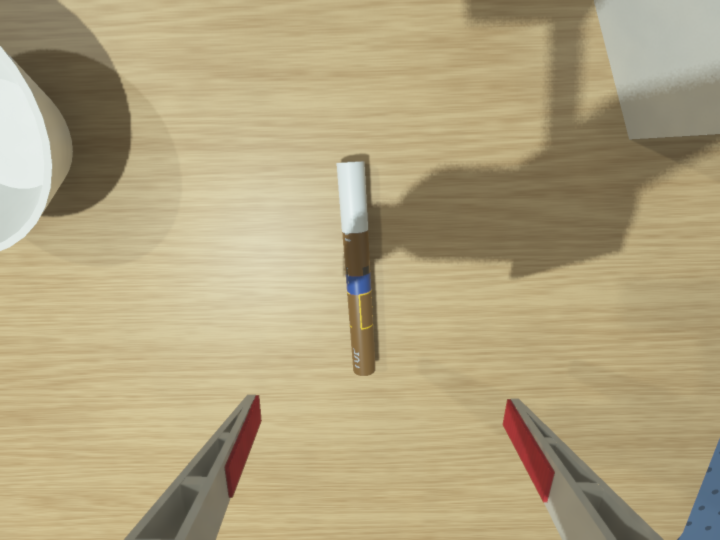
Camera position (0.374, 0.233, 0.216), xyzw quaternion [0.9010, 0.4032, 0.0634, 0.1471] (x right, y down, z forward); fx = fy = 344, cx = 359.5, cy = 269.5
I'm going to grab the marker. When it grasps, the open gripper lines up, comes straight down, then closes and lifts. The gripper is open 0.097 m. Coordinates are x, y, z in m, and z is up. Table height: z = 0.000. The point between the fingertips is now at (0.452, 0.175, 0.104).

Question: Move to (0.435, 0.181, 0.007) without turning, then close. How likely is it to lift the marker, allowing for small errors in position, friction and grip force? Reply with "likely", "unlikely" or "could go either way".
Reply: likely
